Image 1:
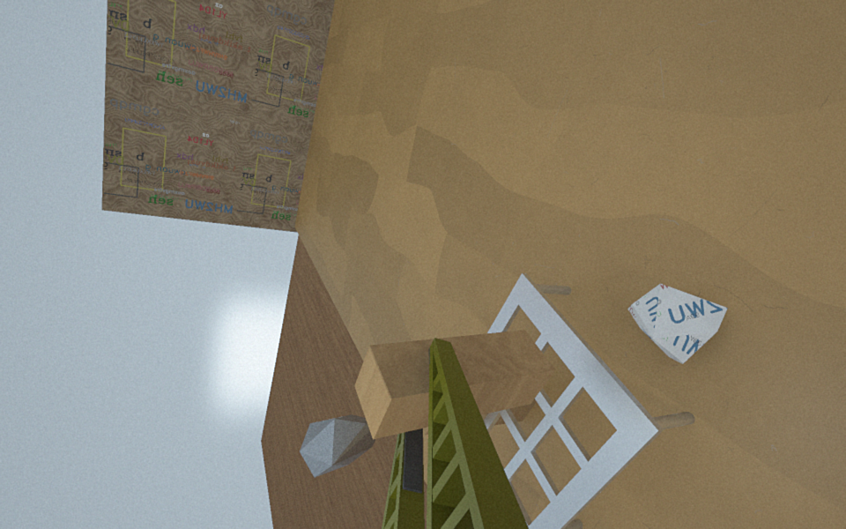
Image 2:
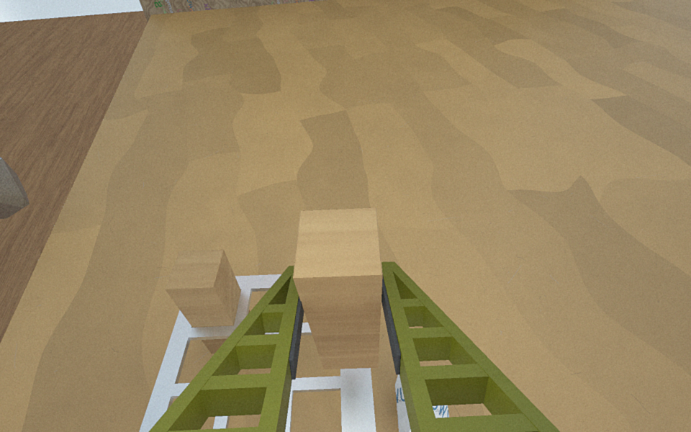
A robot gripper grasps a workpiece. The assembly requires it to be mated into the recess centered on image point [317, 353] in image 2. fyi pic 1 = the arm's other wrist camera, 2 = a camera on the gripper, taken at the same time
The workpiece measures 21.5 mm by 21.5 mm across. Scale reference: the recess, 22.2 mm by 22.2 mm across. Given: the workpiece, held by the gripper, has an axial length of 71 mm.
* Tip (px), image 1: (528, 366)
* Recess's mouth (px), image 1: (549, 374)
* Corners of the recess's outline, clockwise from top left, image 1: (547, 341), (575, 376), (551, 408), (526, 371)
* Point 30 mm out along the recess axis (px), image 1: (501, 377)
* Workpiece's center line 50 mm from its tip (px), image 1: (426, 382)
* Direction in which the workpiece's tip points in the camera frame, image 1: [0.86, 0.01, 0.51]
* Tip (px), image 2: (350, 341)
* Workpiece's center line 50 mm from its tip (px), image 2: (342, 281)
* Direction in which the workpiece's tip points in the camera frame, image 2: [0.05, 0.66, 0.75]
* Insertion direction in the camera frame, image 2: [0.01, 0.70, 0.71]
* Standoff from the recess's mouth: 29.3 mm
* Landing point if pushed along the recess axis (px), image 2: (350, 368)
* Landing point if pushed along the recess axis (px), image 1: (576, 363)
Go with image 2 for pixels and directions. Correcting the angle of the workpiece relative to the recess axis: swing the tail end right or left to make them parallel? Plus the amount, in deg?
Right, 3 degrees
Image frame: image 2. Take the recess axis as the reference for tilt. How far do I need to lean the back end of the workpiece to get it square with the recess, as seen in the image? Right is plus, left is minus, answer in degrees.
3°
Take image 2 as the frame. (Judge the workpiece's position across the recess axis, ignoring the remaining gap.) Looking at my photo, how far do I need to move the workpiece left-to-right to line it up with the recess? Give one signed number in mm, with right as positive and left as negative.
-15.4 mm
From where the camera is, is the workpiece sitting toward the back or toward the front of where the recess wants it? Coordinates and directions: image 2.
front
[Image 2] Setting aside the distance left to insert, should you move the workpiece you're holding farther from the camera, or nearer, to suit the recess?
Farther
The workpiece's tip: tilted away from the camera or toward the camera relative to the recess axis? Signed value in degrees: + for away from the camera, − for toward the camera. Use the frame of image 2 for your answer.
3
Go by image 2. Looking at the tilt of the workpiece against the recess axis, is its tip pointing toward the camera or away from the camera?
Away
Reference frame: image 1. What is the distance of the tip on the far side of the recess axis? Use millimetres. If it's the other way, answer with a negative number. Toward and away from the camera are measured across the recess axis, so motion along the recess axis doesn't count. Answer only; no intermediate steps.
-17.4
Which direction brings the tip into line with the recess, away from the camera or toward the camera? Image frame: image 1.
Away
